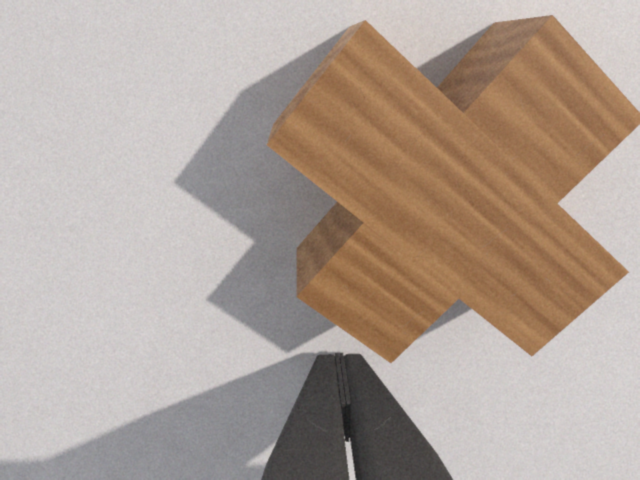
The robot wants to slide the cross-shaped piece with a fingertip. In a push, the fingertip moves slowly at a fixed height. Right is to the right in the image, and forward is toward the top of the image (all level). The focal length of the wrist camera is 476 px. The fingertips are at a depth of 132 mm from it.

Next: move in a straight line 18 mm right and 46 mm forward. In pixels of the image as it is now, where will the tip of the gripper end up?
(416, 211)

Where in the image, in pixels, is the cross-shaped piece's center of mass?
(442, 194)

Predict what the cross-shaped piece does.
It slides along with almost no turn.
